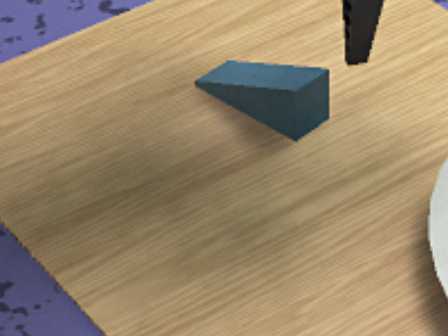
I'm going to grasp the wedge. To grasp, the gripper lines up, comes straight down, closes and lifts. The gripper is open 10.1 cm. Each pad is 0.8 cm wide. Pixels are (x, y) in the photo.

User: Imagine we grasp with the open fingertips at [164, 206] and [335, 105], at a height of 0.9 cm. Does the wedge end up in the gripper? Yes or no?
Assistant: No
